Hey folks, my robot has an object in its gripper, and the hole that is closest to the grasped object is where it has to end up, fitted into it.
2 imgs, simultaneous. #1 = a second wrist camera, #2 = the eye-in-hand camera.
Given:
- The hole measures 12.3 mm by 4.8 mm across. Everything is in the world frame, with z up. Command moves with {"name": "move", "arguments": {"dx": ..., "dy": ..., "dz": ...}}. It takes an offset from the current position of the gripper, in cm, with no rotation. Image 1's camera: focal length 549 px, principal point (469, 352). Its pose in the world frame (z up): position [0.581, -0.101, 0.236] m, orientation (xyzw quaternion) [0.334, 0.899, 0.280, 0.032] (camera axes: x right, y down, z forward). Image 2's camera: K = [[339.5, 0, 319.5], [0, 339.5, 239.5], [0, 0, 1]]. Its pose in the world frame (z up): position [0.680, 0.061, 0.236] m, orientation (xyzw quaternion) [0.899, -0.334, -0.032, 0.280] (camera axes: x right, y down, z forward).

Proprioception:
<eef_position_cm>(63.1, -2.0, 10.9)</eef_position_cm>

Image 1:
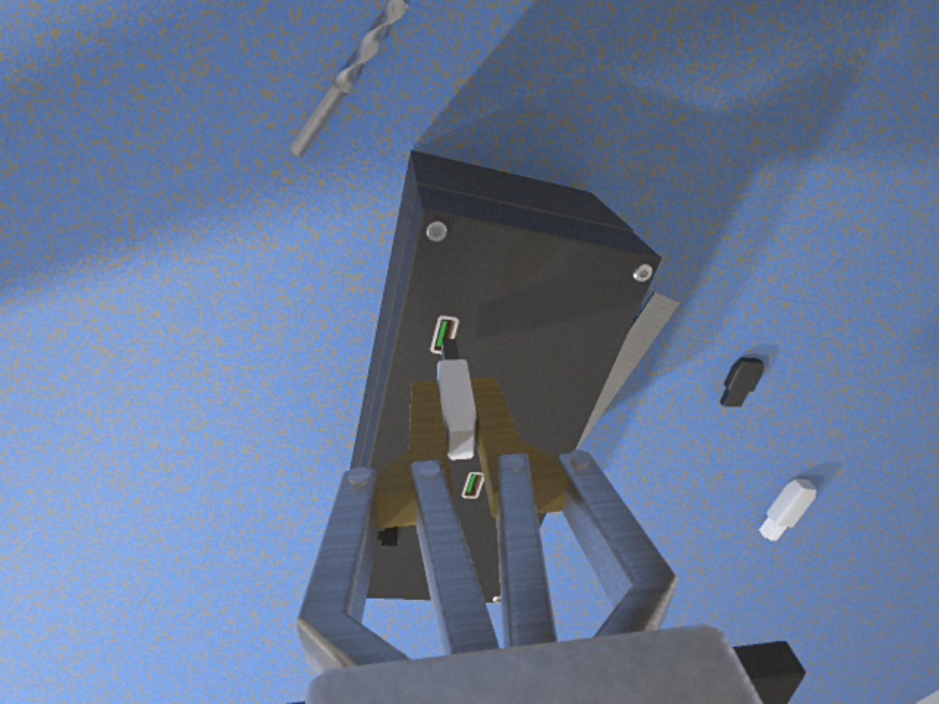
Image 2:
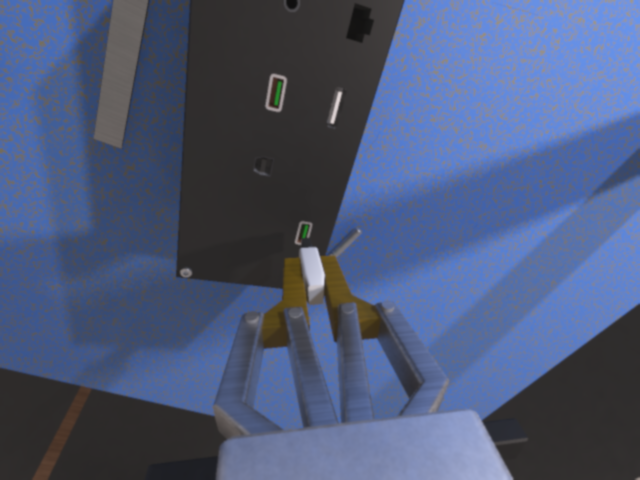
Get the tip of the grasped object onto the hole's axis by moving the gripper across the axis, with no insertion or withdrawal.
{"name": "move", "arguments": {"dx": 0.1, "dy": 0.0, "dz": 0.0}}
